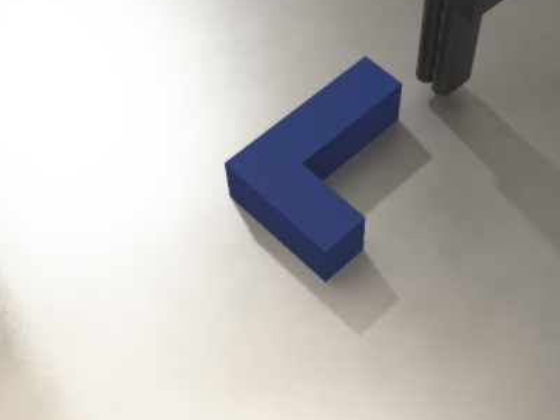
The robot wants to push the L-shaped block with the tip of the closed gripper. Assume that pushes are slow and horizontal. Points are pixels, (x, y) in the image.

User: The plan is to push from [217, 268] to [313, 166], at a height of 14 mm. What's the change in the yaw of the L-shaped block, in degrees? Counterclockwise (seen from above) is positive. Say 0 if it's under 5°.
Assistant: 0
